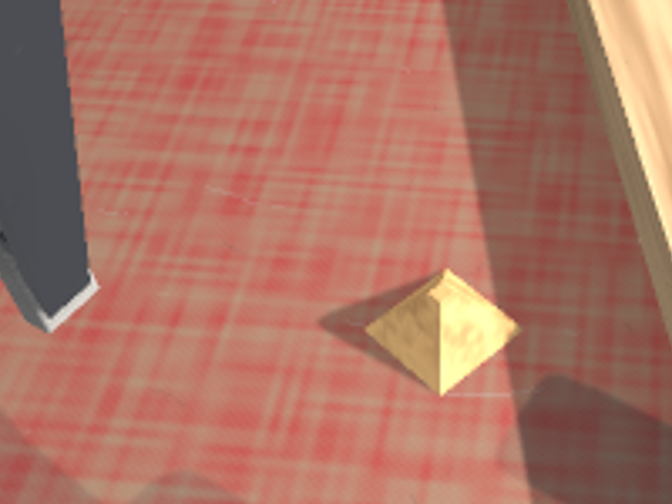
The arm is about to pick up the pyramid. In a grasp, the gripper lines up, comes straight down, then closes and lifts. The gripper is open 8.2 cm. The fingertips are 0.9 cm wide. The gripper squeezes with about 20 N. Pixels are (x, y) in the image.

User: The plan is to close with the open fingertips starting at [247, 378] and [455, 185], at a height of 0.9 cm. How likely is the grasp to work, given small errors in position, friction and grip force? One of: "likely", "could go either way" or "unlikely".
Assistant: unlikely
